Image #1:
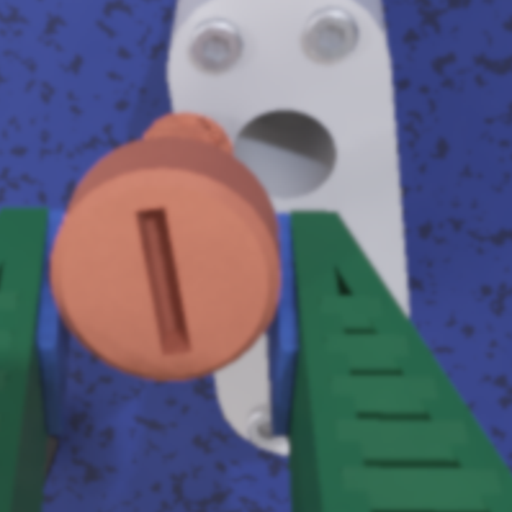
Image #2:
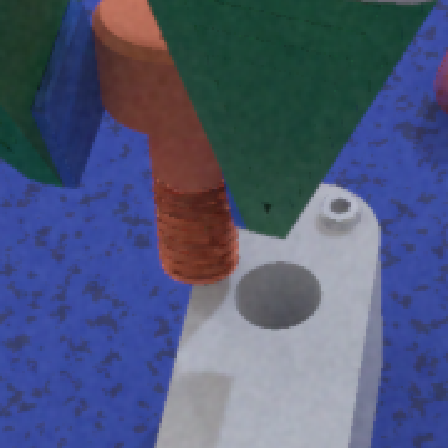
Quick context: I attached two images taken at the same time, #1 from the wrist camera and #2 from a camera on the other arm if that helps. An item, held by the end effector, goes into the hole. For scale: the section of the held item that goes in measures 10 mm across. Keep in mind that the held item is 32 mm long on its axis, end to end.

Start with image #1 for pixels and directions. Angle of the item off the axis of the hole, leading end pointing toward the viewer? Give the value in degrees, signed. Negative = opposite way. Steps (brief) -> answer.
Leading end at (186, 155)
30 mm back along its center line: (165, 272)
If it were straight, that would be at (163, 333)
The difference has a component of 57.3 px toward the viewer
At about 9.68 px/mm, that's 57.3 / 9.68 = 5.9 mm
Its tail end leans asin(5.9 / 30) = 11° that way, so its leading end points away from the viewer
Final answer: -11

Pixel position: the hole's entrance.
(284, 154)

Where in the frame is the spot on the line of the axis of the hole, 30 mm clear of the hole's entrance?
(284, 330)

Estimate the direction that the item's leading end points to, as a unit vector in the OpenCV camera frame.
[0.09, -0.27, 0.96]

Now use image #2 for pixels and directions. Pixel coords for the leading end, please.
(200, 262)

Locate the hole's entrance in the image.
(278, 295)

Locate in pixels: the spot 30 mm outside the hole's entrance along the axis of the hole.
(254, 98)

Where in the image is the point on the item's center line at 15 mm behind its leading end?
(191, 153)

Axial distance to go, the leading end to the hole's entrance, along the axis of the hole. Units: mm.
2.4 mm

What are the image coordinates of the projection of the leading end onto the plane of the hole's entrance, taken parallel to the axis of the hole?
(202, 275)

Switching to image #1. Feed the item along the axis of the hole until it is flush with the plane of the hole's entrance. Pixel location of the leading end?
(188, 144)

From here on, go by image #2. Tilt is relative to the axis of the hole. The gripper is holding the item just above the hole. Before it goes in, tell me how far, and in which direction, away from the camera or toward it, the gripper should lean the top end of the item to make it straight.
10 degrees, toward the camera

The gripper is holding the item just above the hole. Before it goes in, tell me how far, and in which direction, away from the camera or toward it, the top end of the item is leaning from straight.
10 degrees, away from the camera
